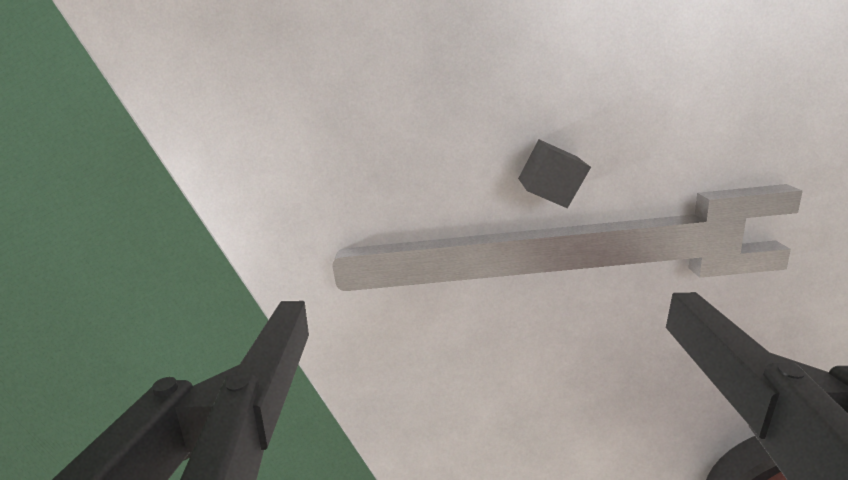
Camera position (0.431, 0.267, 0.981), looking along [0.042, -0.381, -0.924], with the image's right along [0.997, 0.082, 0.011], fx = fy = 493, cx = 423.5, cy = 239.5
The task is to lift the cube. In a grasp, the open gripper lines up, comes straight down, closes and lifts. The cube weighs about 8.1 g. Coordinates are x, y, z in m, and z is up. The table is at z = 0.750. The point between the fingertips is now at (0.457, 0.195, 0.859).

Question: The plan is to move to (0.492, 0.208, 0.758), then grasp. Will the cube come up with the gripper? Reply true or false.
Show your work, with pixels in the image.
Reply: Open fingertips: (427, 184) and (648, 180)
Their height above the table: 0.008 m
Way in: clear.
The fingers overlap it by 0.013 m from their tips.
Width at the pads: 0.024 m
Once gripped, the pads press on it about 10° from head-on.
Weight: about 8.1 g
Center of mass: (552, 173), 0.006 m horizontally from the middle of where it's gripped
The pads can hold that.
Answer: true
